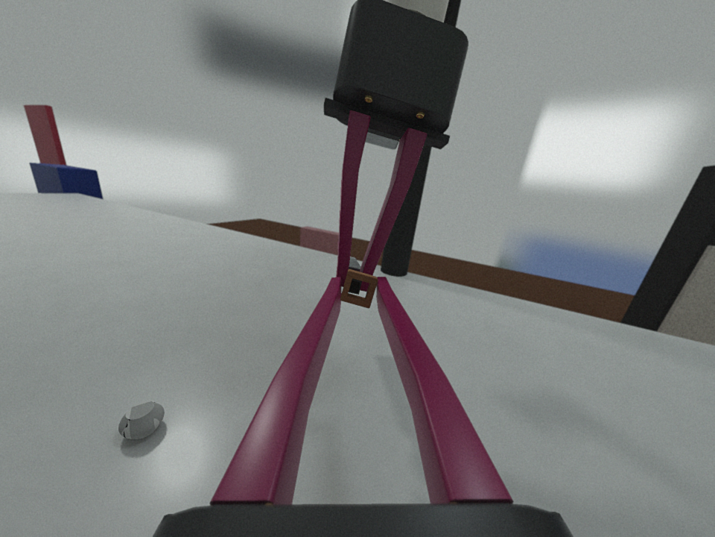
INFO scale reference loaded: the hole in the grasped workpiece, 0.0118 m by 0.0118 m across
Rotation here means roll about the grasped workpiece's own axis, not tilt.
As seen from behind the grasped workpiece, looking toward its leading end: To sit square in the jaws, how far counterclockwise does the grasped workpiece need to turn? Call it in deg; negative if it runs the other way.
16

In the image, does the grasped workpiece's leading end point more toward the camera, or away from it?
away

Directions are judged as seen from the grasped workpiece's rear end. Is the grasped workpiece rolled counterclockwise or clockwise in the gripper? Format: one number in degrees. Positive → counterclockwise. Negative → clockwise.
-16
